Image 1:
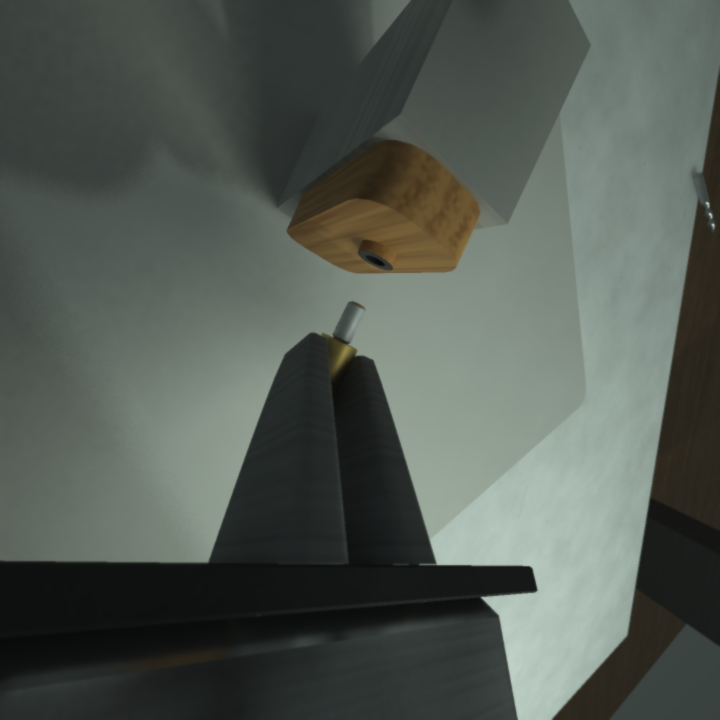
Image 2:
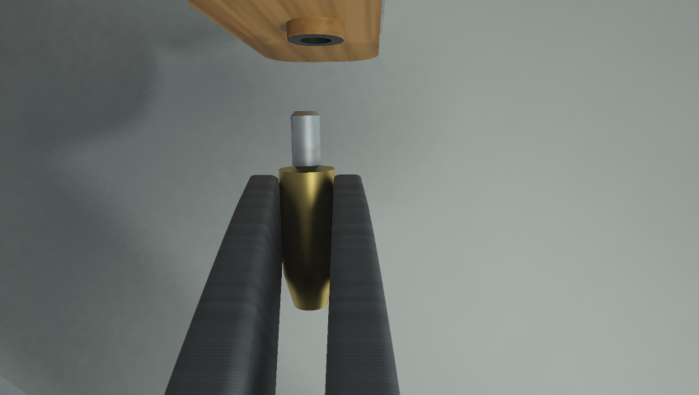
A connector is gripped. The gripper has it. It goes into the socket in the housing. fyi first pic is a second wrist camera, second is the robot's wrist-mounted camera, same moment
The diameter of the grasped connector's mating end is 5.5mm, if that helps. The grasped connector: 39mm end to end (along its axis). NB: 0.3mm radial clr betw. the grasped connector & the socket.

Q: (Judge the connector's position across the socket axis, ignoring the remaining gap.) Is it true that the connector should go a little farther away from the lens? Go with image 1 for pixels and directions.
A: Yes
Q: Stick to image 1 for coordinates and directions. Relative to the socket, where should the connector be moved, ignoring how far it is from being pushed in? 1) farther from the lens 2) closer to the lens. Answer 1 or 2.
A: 1
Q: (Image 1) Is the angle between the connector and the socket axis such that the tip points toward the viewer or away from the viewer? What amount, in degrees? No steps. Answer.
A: 3.0° toward
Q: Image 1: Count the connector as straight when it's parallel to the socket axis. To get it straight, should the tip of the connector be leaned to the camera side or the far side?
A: Lean it 3.0° to the far side.
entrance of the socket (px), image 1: [375, 260]
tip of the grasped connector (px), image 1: [358, 304]
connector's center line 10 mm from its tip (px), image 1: [341, 337]
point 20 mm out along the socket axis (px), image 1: [345, 325]
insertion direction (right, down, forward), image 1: [0.42, -0.91, -0.01]
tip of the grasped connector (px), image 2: [305, 111]
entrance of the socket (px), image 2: [315, 40]
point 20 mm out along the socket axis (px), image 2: [317, 142]
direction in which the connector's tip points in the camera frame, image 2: [-0.01, -0.98, -0.20]
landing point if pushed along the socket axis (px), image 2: [303, 34]
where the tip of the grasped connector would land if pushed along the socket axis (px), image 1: [380, 256]
